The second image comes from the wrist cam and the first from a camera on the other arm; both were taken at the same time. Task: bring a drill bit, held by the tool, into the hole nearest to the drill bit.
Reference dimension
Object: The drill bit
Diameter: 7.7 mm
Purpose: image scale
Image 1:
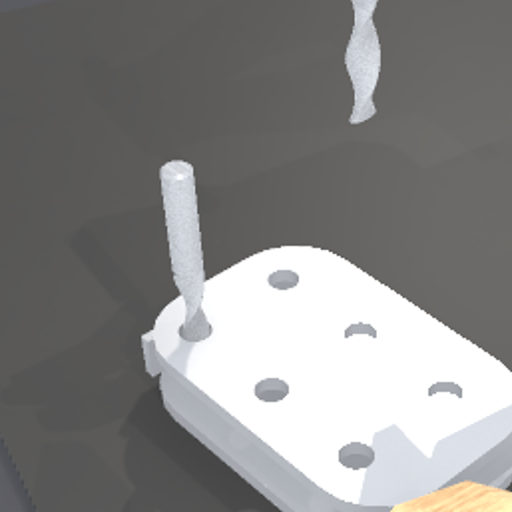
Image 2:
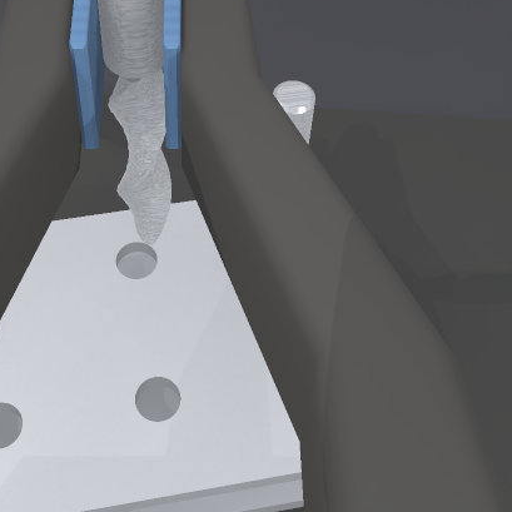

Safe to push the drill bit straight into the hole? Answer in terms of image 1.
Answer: Yes. It's lined up and straight, so guide it straight in.
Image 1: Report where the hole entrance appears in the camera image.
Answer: (360, 333)
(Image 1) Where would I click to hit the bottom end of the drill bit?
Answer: (362, 115)
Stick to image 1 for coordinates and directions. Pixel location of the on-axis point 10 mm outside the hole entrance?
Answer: (360, 304)
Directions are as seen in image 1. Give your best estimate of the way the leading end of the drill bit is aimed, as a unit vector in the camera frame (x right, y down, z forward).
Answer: [0.00, 0.73, 0.69]
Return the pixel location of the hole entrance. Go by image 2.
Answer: (157, 398)
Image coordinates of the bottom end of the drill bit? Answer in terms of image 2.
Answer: (146, 222)
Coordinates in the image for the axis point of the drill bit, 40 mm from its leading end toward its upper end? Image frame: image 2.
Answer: (134, 41)
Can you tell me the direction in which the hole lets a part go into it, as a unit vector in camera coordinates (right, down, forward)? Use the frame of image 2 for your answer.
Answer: [0.00, 0.67, 0.74]
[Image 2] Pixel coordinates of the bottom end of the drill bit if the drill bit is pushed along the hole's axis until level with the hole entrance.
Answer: (156, 400)
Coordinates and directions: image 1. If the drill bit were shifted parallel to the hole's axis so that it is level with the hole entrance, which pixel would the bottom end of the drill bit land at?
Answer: (362, 333)
